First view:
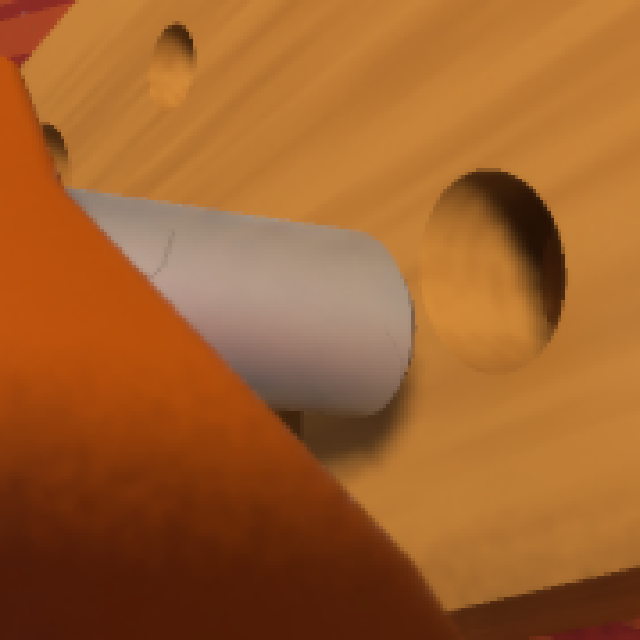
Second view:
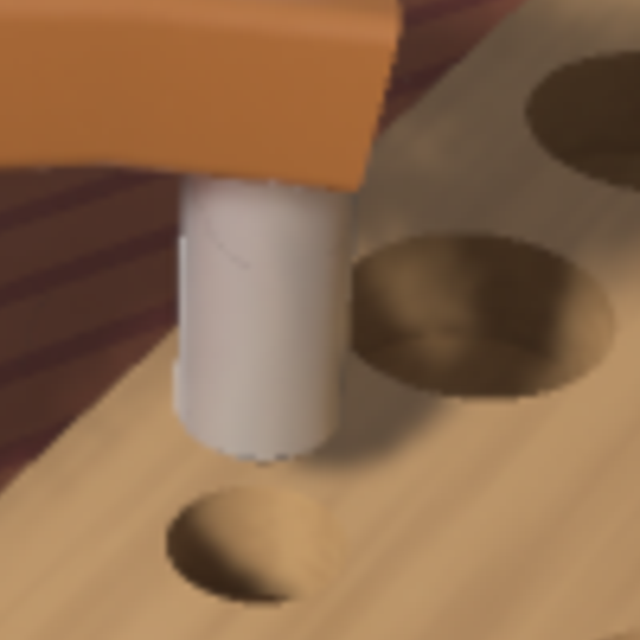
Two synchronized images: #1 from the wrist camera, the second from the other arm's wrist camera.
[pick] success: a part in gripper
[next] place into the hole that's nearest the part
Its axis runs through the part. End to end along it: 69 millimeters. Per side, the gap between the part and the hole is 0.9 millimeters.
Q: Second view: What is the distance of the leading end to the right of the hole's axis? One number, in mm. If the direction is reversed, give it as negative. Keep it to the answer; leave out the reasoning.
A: -0.5

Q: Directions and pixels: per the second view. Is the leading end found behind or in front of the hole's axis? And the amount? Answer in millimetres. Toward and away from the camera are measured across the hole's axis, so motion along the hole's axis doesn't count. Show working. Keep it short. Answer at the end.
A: The second view: leading end at (258, 423), hole at (257, 544)
The first view: leading end at (369, 324), hole at (487, 269)
Let g be the gap along the axis, d the offset away from the second view's camera, and s the offset to the right in the second view
s ≈ -0.5 mm
In the second view it looks 12.0 mm out along the axis: 0.77 g + 0.64 d = 12.0
In the first view it looks 6.4 mm across the axis (down is positive): 0.82 d - 0.58 s = 6.4
Solving: g = 9.4 mm, d = 7.5 mm
=> Behind, 7.5 mm

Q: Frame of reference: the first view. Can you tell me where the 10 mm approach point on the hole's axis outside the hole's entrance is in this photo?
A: (395, 255)

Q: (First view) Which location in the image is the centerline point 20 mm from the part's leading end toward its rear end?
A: (177, 299)

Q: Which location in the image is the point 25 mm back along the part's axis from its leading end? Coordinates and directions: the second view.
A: (268, 214)

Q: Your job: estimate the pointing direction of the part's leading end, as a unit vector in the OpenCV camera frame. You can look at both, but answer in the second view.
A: [-0.06, 0.75, 0.66]

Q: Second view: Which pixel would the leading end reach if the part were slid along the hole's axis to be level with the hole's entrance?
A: (255, 495)

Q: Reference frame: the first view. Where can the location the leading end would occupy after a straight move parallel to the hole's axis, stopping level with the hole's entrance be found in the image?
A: (454, 334)
